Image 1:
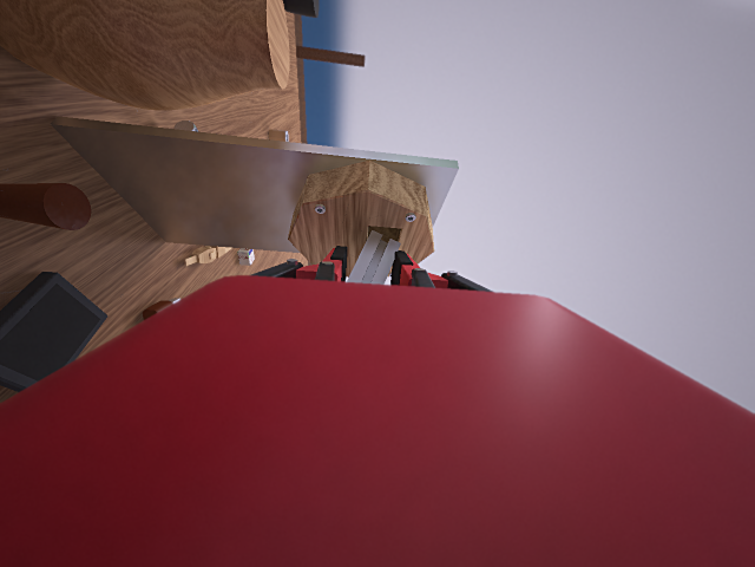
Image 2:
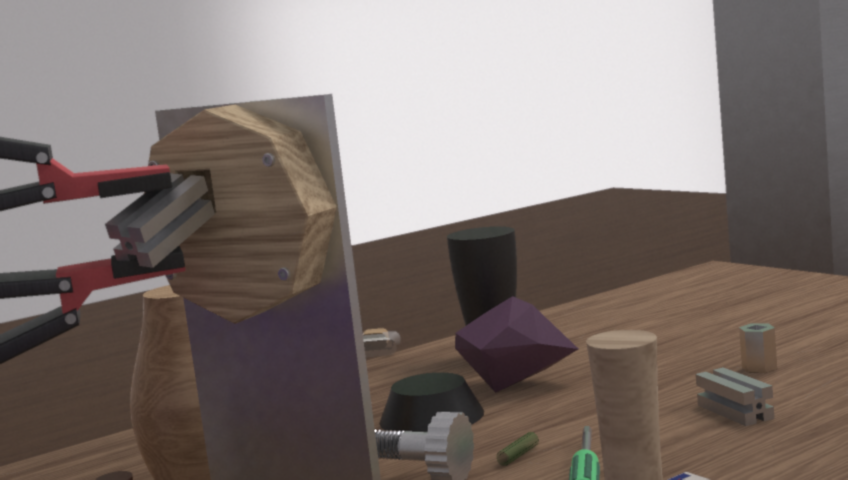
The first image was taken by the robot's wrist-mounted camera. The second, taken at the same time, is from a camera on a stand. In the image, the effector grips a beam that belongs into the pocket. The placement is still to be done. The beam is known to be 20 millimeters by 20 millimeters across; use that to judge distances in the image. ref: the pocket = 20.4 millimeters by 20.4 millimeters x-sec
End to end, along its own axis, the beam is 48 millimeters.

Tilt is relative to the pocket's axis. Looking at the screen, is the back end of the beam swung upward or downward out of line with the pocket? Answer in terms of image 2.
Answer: downward
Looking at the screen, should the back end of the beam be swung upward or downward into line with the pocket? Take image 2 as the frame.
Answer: upward
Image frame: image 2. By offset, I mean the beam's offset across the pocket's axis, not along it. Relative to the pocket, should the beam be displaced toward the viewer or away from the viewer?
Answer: Away from the viewer
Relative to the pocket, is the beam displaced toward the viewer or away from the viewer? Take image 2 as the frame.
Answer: Toward the viewer
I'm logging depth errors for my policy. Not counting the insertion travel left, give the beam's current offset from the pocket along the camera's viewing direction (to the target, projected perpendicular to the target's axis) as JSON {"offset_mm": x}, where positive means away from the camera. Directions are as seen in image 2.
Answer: {"offset_mm": -1.9}
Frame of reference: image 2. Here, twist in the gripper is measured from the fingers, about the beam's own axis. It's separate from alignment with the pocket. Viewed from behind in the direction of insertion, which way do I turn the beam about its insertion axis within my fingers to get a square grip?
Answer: Anticlockwise
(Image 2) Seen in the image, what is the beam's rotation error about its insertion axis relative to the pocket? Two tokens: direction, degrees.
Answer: clockwise 7
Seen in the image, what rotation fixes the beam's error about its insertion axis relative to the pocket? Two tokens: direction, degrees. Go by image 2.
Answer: anticlockwise 7
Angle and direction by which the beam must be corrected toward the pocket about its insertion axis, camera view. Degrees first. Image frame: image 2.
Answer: 7° counterclockwise
